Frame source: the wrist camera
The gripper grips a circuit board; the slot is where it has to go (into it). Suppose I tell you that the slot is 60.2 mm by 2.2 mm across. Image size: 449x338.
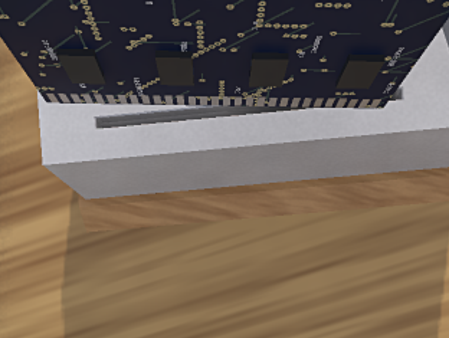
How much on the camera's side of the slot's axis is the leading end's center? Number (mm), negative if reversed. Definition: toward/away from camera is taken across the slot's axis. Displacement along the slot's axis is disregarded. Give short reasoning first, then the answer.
Leading end at [216, 101], slot at [246, 108]
Gap along the axis ≈ 10.3 mm
Pushed straight in, it lands at [220, 124]
Its miss has a component of 11.6 px nearer to the camera
Scale that way ≈ 5.11 px/mm
Offset = 11.6 / 5.11 = 2.3 mm
=> 2.3
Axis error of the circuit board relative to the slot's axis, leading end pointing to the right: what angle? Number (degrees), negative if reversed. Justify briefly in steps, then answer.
Leading end at [216, 101]
20 mm back along its center line: [216, 40]
If it were straight, that would be at [204, 41]
The difference has a component of 11.7 px to the right
At about 7.06 px/mm, that's 11.7 / 7.06 = 1.7 mm
Its tail end leans asin(1.7 / 20) = 5° that way, so its leading end points to the left
=> -5
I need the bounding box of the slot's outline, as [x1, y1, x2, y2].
[97, 88, 400, 128]
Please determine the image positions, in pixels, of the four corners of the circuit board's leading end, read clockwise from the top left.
[52, 94], [377, 100], [377, 109], [52, 103]
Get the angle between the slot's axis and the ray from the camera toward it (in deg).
22°
